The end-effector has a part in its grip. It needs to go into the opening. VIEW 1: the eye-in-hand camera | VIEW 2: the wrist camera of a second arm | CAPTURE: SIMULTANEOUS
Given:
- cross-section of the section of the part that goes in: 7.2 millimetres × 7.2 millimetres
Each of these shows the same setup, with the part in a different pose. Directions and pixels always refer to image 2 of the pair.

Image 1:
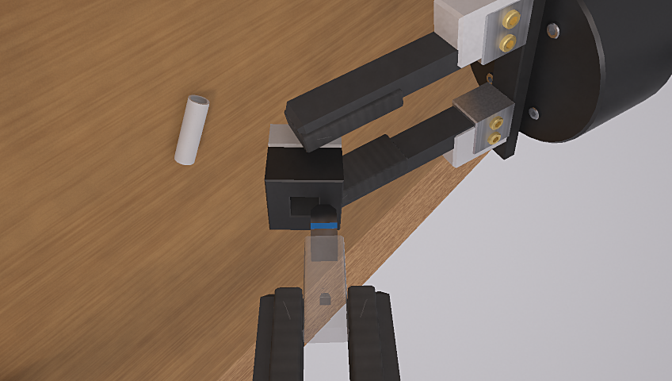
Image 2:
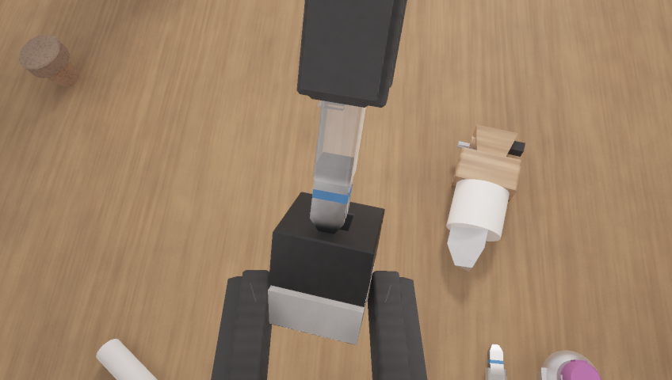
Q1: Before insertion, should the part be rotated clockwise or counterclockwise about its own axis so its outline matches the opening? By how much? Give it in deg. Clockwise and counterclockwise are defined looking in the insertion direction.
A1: Clockwise, 2 deg
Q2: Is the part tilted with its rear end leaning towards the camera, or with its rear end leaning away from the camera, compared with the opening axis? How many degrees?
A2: 0 deg
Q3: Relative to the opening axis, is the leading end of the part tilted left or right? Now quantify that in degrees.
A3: 0 deg
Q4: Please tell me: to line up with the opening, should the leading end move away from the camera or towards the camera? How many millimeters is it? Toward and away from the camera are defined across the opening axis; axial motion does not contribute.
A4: Away, 5.4 mm

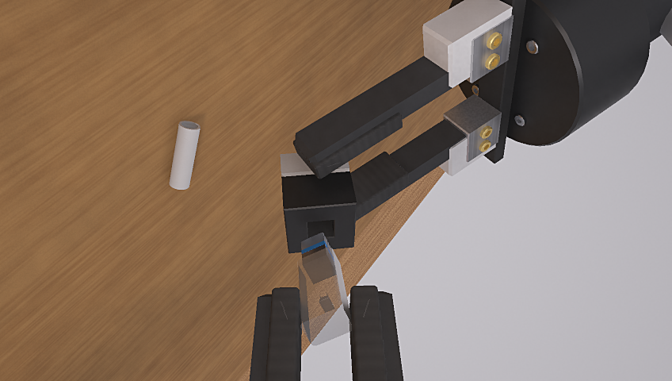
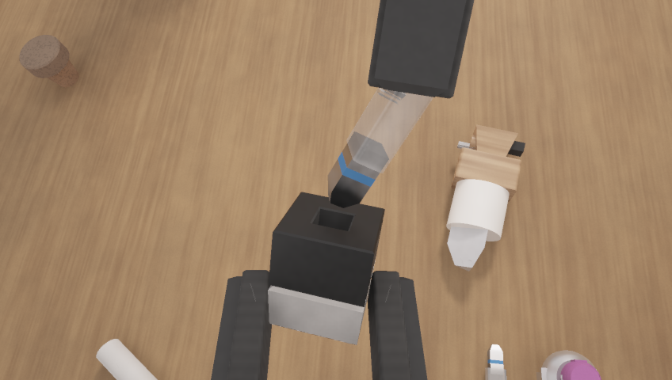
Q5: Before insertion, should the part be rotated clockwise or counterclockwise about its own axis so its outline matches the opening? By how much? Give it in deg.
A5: Clockwise, 21 deg
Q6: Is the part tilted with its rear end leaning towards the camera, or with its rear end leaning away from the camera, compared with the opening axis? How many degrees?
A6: Towards, 2 deg
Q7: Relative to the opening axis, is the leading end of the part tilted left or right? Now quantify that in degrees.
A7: Left, 22 deg
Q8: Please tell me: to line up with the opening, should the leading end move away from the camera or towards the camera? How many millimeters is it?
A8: Towards, 1.9 mm
